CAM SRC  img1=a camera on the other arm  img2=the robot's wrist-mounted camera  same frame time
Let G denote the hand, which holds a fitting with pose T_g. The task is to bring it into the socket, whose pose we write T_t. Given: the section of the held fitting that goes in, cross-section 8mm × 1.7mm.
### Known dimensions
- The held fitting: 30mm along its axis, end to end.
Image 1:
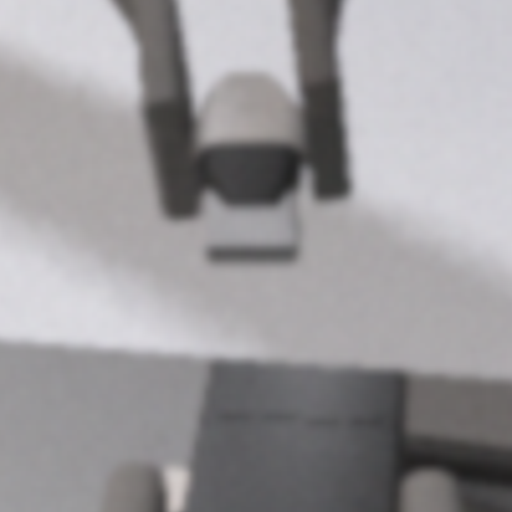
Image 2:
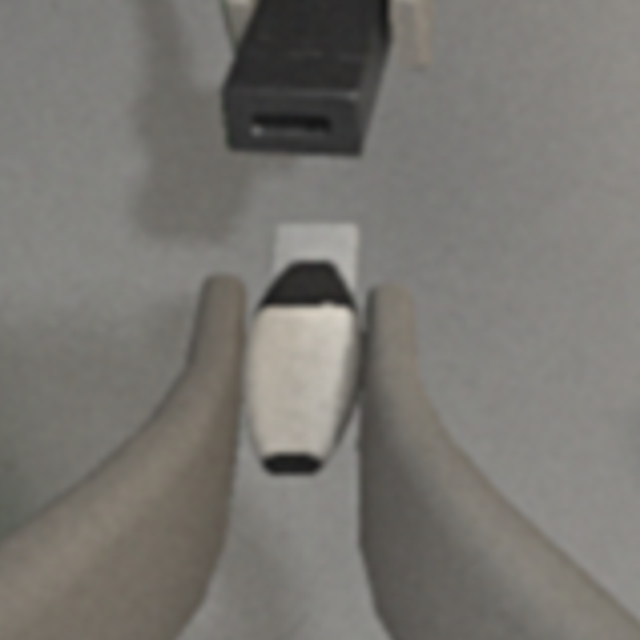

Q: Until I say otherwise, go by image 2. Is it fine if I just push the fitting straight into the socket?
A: No. Tilt the fitting's back end 6 degrees to the left, pivoting on its tip. Move the fitting 5.6 mm to the left and 3.0 mm further from the camera. Then push it straight in.
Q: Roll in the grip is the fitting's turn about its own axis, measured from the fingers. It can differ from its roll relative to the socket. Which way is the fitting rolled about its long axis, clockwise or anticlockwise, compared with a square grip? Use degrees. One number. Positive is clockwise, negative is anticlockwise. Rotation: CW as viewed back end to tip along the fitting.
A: -7
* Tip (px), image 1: [252, 254]
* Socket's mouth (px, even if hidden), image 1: [308, 406]
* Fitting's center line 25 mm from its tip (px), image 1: [248, 107]
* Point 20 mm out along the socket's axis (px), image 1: [327, 261]
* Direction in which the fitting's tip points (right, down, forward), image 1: [0.04, 0.53, -0.85]
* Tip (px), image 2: [316, 230]
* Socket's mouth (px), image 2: [290, 125]
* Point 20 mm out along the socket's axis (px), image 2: [250, 244]
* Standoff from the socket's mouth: 18.8 mm
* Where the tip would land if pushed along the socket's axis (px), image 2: [348, 119]
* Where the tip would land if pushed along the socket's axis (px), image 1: [227, 390]
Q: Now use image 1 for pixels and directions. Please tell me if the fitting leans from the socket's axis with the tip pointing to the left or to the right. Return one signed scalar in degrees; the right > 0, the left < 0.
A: 7
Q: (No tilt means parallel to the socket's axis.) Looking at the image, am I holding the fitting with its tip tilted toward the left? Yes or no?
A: No
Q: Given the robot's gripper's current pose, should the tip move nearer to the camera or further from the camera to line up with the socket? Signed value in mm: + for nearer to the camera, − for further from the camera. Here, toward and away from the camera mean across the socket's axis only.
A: -0.4
